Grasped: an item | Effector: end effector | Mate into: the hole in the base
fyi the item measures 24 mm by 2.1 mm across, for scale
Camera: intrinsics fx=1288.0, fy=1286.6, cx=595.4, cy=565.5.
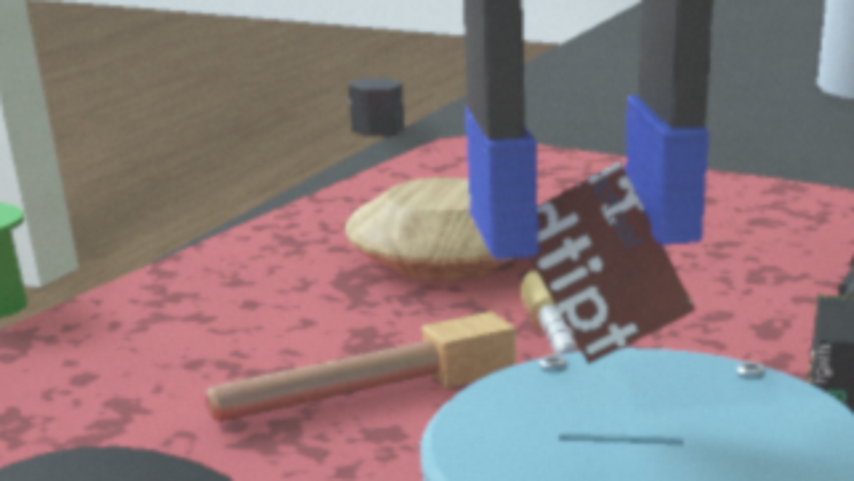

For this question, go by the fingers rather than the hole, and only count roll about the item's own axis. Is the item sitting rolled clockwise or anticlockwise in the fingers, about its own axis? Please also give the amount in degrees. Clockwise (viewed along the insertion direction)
Clockwise, 20°

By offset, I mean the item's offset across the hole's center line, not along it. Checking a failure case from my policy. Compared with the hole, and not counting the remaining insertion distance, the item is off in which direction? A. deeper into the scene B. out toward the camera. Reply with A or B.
A

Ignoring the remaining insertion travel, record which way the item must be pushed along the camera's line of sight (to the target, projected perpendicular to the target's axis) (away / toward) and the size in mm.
Toward, 9.6 mm

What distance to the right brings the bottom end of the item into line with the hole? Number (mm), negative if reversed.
-3.0

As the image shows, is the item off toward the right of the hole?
Yes

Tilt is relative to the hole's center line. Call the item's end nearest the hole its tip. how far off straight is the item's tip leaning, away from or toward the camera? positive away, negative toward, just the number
-7°

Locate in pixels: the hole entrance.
(622, 438)

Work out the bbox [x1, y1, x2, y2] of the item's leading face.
[588, 308, 695, 365]

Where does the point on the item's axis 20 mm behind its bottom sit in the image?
(593, 247)

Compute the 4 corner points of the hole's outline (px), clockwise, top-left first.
(562, 433), (683, 438), (683, 443), (561, 439)

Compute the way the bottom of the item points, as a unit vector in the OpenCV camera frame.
[0.47, 0.81, 0.35]

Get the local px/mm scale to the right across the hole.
5.0

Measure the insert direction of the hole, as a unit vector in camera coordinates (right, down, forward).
[-0.02, 0.84, 0.54]

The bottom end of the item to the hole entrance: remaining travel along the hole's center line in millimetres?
17.9 mm

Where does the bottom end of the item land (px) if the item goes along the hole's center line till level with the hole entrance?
(638, 418)

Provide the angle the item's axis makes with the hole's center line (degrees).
31°
